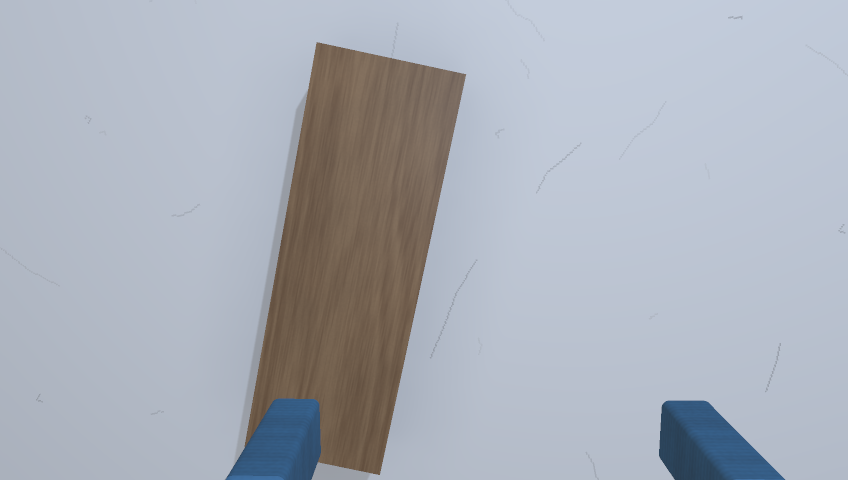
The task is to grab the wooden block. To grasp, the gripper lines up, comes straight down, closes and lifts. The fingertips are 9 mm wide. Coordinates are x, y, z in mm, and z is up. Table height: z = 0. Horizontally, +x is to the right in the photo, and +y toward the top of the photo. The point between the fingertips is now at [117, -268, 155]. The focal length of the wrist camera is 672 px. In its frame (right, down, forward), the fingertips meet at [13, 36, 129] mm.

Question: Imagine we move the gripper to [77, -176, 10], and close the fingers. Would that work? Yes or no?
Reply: No

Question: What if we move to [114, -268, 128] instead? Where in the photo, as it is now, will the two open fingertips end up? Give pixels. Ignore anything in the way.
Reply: [327, 376] and [607, 378]

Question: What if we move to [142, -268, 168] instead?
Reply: [454, 462] and [834, 464]

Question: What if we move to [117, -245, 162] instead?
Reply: [310, 319] and [680, 320]

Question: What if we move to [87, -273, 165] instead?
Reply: [144, 475] and [506, 477]
